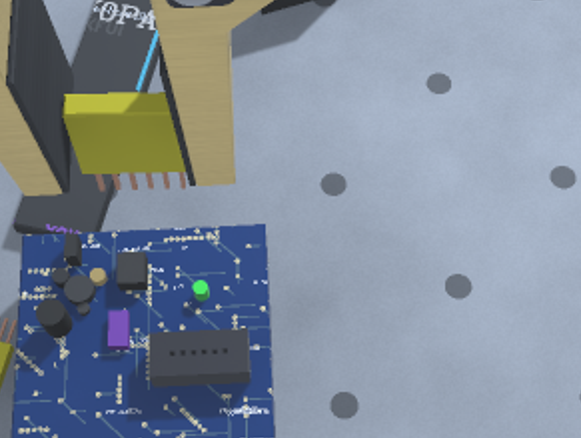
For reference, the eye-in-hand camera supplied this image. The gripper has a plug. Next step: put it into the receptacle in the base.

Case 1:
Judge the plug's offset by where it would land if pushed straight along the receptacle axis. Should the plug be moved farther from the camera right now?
Yes
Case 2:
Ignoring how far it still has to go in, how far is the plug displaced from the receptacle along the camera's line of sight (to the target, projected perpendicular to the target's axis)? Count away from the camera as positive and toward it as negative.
-1.3 mm
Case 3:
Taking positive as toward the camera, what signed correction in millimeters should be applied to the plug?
-1.3 mm
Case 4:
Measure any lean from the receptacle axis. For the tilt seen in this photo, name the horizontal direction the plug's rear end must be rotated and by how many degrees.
Left, 2.5°
